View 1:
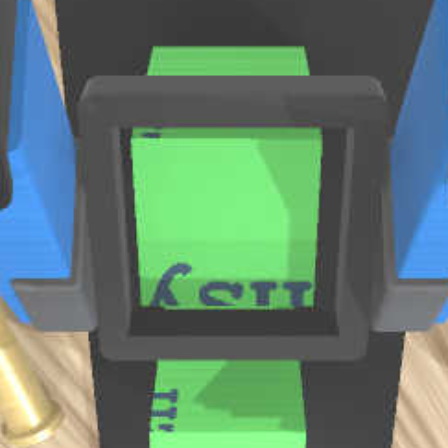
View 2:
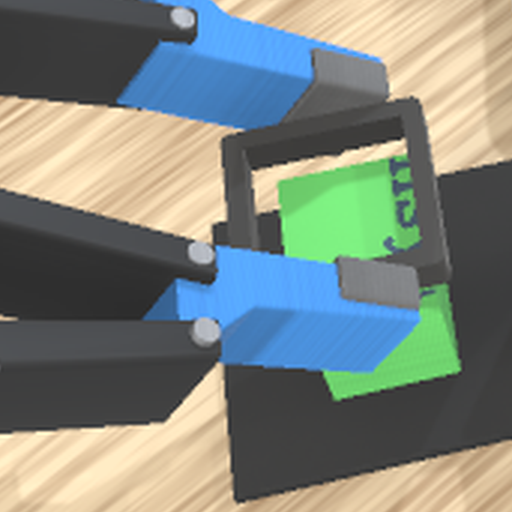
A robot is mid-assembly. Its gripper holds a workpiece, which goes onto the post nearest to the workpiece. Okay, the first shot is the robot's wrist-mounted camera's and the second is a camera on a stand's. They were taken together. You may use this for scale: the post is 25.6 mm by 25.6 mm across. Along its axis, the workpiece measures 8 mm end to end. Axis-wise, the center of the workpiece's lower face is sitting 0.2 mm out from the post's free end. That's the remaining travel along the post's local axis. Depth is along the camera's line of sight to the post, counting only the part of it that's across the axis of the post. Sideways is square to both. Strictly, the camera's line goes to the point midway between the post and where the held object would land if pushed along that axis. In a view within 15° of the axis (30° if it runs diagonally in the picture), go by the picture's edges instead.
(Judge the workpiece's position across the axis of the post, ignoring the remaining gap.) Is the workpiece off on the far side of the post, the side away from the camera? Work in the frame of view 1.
No
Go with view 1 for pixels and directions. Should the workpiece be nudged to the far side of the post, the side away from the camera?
Yes
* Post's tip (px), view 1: [226, 227]
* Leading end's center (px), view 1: [233, 214]
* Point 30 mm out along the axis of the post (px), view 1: [224, 336]
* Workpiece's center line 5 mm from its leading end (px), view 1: [233, 229]
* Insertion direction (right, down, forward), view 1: [0.00, -0.59, 0.81]
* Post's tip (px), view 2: [350, 221]
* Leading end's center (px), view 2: [338, 219]
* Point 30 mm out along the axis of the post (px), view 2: [318, 134]
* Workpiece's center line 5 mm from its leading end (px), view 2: [333, 205]
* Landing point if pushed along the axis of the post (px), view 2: [338, 220]
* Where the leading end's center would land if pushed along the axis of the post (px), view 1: [233, 213]
